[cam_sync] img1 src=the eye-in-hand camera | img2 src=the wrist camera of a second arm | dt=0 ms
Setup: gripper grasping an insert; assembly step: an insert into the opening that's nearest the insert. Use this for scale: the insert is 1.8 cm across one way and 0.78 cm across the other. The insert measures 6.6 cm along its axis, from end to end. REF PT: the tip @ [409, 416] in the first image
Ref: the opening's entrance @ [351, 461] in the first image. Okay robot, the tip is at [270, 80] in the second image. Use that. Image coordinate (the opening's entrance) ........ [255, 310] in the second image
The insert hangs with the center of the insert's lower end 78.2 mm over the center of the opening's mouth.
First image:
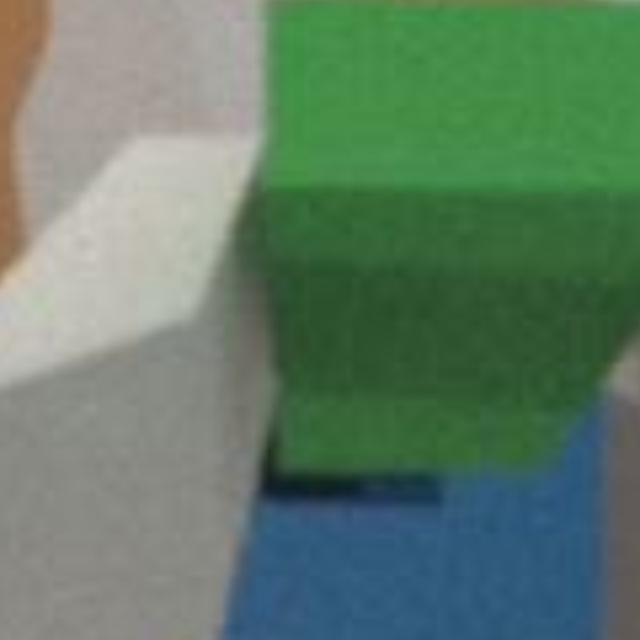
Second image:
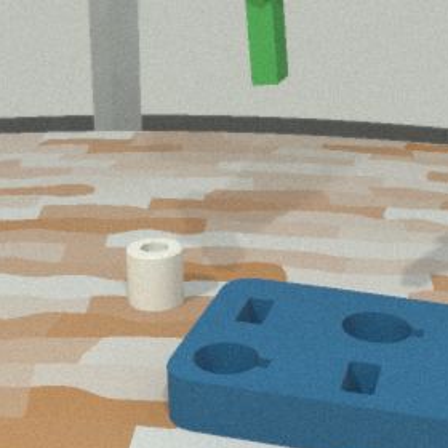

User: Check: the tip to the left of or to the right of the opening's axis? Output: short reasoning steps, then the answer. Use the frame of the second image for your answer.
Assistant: Tip at [270, 80], opening at [255, 310]
Gap along the axis ≈ 78.2 mm
Pushed straight in, it lands at [265, 308]
Its miss has a component of 9.9 px to the right
Scale that way ≈ 2.95 px/mm
Offset = 9.9 / 2.95 = 3.4 mm
Final answer: Right
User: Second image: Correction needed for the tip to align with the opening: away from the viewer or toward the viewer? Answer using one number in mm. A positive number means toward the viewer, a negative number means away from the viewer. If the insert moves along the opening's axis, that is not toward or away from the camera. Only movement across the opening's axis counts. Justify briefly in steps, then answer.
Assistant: Tip at [270, 80], opening at [255, 310]
Gap along the axis ≈ 78.2 mm
Pushed straight in, it lands at [265, 308]
Its miss has a component of 1.9 px away from the viewer
Scale that way ≈ 1.25 px/mm
Offset = 1.9 / 1.25 = 1.5 mm
Final answer: +1.5
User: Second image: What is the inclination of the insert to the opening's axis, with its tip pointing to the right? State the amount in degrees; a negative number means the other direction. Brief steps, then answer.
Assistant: Tip at [270, 80]
20 mm back along its center line: [266, 16]
If it were straight, that would be at [271, 16]
The difference has a component of 5.8 px to the left
At about 3.37 px/mm, that's 5.8 / 3.37 = 1.7 mm
Its top leans asin(1.7 / 20) = 5° that way, so its tip points to the right
Final answer: +5
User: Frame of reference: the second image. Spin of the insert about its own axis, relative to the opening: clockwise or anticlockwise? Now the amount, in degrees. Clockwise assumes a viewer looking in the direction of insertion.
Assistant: 2° anticlockwise
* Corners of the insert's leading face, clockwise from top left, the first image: [278, 361], [537, 361], [540, 470], [278, 472]
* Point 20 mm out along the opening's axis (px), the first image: [356, 445]
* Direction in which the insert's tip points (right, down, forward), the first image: [-0.09, 0.23, 0.97]
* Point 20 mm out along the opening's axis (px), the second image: [256, 255]
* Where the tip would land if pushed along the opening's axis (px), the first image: [371, 489]
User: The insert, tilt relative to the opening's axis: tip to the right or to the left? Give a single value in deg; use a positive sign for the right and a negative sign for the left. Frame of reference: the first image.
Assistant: 0
